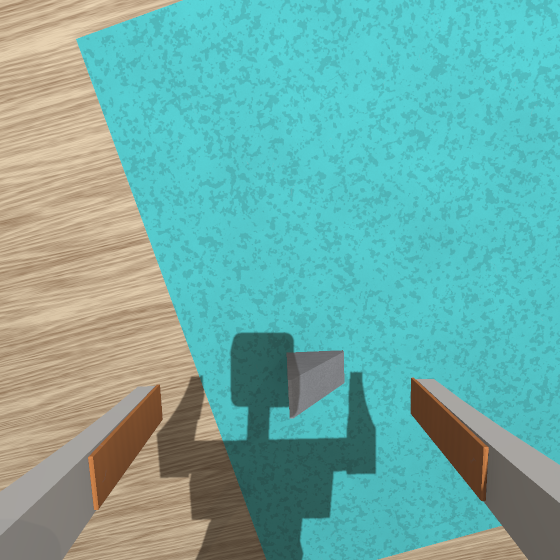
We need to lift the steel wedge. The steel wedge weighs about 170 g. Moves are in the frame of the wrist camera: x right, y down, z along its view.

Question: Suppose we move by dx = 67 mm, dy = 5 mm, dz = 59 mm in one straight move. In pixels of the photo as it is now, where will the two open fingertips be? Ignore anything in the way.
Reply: [308, 366] and [468, 361]

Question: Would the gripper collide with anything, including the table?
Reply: Yes.
